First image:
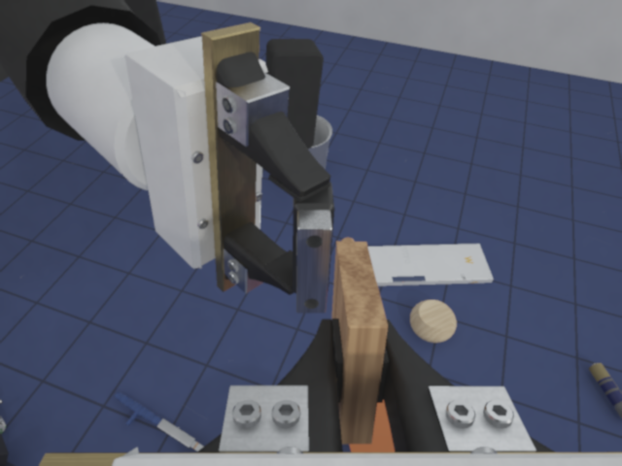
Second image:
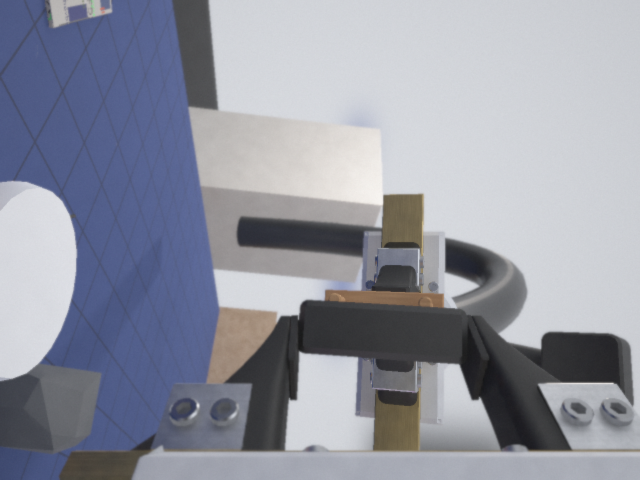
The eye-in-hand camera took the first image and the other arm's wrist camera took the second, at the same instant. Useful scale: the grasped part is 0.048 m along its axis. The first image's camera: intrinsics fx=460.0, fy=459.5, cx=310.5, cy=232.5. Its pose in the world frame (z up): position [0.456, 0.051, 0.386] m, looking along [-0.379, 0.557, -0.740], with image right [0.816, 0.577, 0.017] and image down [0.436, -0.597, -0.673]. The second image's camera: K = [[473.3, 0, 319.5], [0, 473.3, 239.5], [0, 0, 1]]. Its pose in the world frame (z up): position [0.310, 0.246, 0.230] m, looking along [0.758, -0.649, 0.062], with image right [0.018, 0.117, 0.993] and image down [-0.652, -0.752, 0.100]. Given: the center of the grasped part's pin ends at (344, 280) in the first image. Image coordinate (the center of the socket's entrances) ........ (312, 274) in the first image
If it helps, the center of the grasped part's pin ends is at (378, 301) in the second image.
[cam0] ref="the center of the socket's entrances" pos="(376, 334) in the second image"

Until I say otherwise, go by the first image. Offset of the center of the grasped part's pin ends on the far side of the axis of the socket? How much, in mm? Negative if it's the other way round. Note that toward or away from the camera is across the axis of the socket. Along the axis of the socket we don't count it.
+0.9

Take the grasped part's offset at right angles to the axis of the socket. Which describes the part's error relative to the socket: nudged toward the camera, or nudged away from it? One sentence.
It's nudged away from the camera.

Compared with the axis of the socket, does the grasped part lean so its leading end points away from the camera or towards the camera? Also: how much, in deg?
Away, 10.2 deg

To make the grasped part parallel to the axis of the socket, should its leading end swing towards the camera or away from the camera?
Towards

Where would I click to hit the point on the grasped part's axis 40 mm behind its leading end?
(357, 367)

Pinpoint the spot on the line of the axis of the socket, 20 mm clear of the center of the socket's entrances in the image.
(314, 319)

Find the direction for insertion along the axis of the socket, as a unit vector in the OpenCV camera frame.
[-0.03, -0.63, 0.78]

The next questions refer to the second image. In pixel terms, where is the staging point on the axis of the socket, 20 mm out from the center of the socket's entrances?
(374, 336)

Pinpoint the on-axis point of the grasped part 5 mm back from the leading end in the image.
(380, 303)

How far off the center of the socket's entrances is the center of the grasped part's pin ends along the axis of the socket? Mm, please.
3.0 mm

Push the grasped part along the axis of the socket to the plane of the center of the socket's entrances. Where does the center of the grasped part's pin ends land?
(379, 300)

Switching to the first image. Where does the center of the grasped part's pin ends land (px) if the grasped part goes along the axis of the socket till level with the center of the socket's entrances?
(344, 274)

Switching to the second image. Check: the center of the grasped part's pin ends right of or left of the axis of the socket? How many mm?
Right, 1.0 mm

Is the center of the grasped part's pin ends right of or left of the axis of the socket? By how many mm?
Right, 1.0 mm

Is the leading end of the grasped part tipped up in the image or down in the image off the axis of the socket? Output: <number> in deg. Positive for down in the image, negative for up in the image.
-1.3
